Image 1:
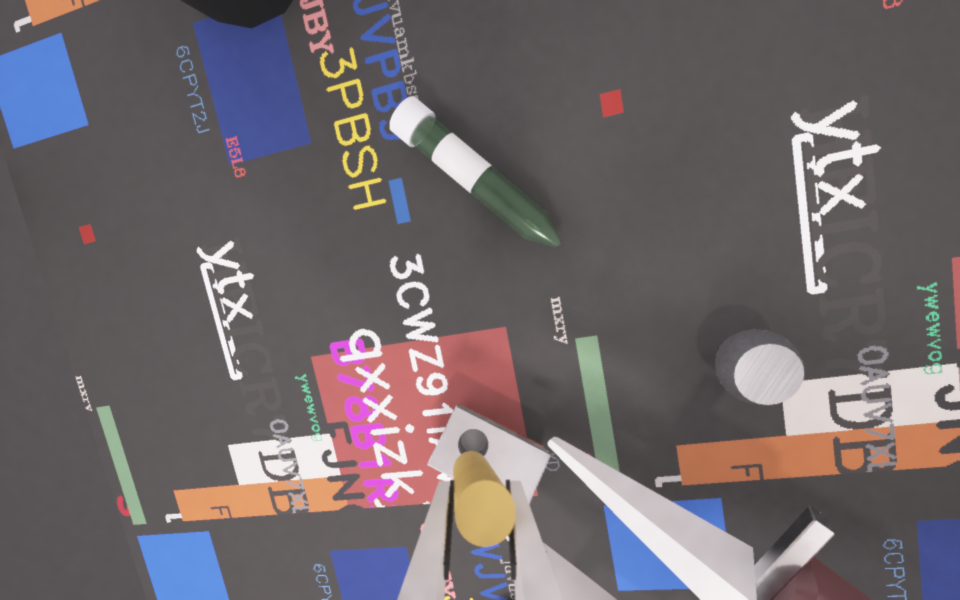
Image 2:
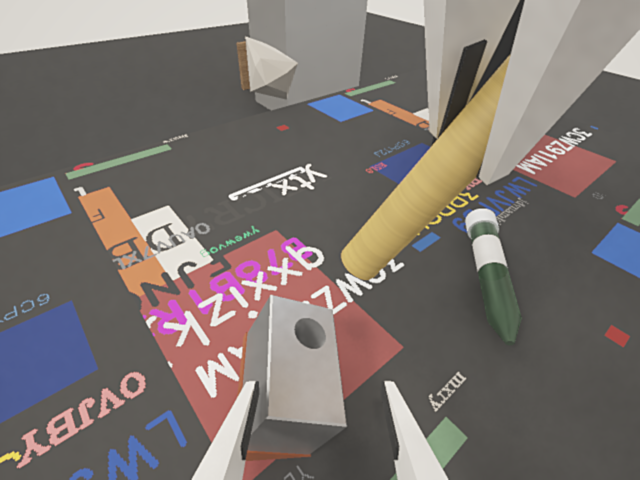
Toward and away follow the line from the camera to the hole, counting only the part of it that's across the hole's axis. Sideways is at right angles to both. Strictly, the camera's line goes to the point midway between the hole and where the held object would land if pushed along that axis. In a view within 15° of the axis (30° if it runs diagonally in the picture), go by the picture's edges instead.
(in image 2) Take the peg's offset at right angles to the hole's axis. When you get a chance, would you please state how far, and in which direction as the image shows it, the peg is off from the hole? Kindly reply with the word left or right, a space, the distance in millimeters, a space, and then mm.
left 2 mm

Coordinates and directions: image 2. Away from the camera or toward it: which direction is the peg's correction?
Away from the camera.

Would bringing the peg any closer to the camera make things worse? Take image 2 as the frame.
Yes

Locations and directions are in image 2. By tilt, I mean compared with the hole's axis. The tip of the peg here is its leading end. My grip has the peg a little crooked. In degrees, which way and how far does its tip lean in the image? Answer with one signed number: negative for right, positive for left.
4°
